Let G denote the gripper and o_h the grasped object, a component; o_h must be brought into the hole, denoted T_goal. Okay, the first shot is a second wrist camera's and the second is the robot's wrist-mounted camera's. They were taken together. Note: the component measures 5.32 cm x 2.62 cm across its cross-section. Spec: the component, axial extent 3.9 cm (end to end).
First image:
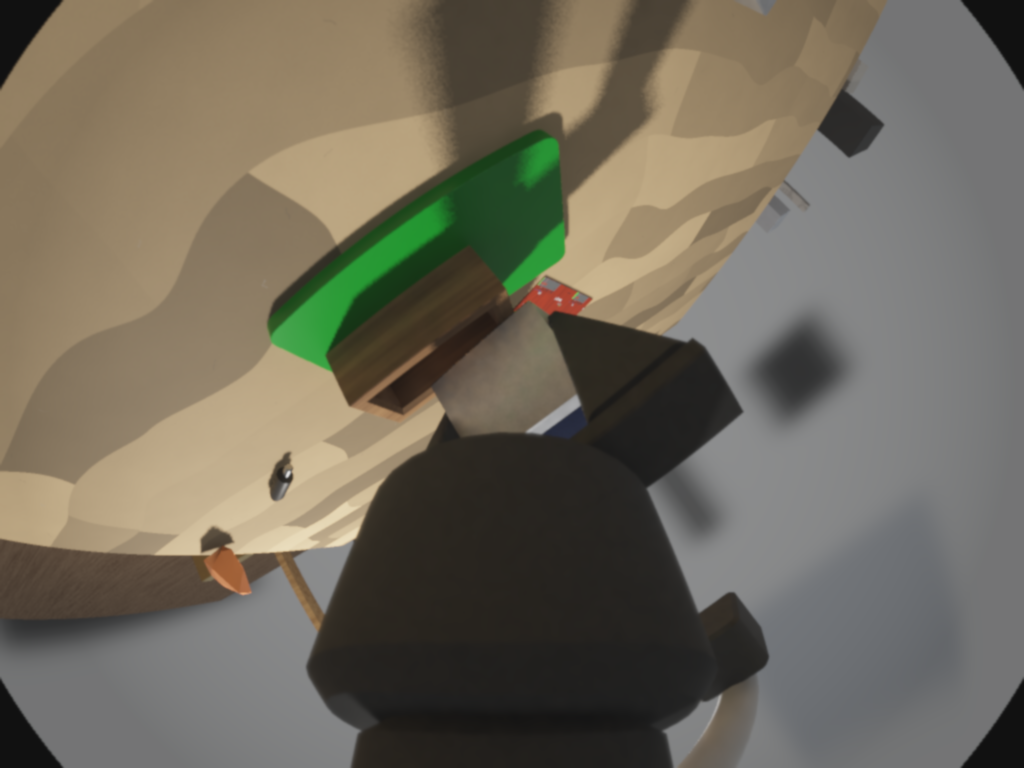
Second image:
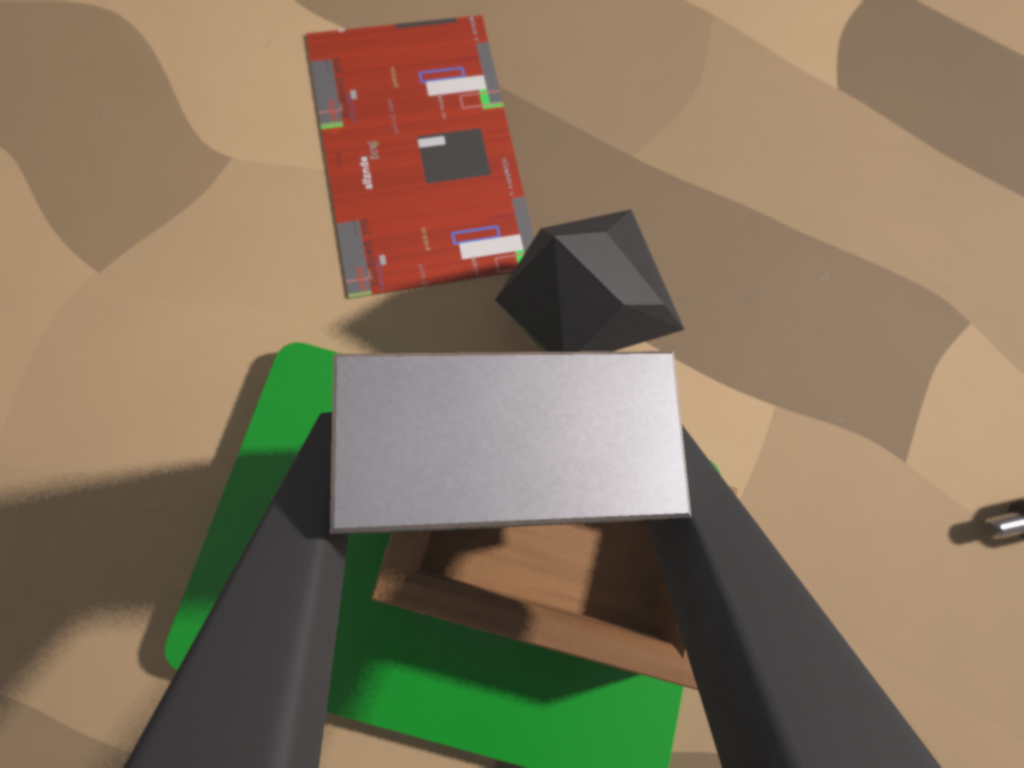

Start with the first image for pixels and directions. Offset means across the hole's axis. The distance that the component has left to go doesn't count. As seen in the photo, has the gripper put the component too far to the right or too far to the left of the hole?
It has put it too far to the right.

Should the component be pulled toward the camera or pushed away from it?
pulled

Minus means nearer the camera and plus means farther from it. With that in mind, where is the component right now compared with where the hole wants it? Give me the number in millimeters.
+10.2 mm

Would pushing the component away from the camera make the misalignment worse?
Yes

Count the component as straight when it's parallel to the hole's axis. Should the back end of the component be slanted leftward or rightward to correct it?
It should be slanted rightward.

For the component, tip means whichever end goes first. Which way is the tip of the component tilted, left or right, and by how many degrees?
Right, 2 degrees

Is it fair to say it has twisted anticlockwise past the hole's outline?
Yes

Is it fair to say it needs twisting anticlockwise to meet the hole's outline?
No

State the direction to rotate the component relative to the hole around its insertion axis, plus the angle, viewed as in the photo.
clockwise, 18°
